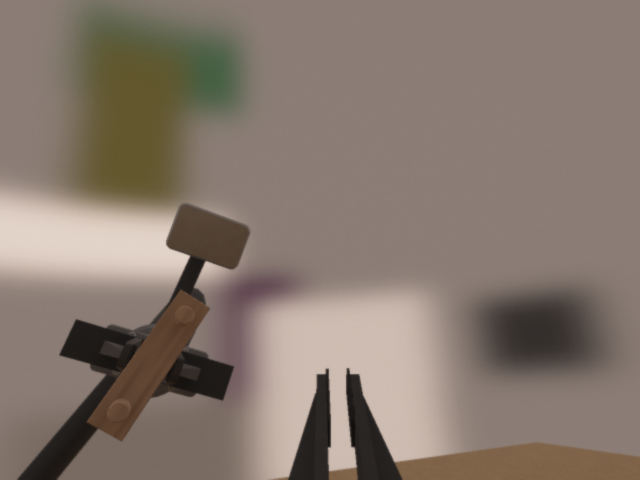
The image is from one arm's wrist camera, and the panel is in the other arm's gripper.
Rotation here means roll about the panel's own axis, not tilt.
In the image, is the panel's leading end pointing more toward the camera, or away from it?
Toward
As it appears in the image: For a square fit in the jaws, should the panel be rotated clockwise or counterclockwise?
Counterclockwise
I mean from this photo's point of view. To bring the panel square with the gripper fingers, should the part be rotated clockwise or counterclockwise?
Counterclockwise
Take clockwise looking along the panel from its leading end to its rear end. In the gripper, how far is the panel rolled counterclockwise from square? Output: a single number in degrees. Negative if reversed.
-14
